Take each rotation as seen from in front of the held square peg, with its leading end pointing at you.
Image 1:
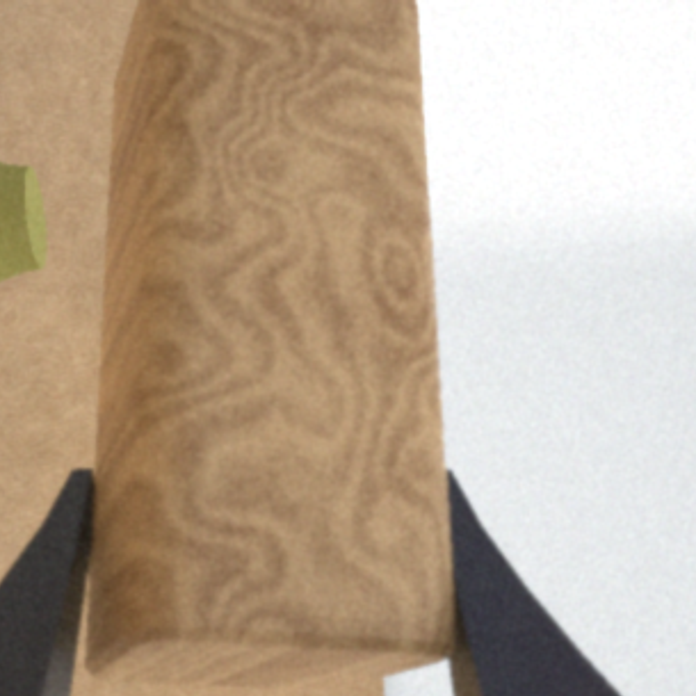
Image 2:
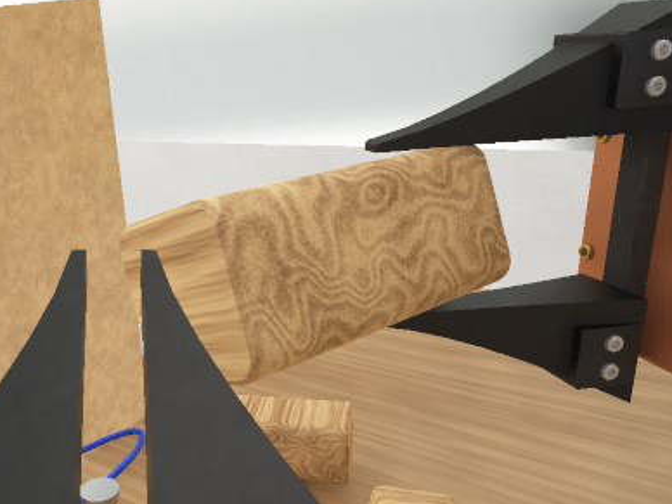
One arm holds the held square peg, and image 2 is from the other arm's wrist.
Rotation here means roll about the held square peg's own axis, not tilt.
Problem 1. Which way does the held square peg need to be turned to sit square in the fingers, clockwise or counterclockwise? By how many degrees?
clockwise, 20 degrees
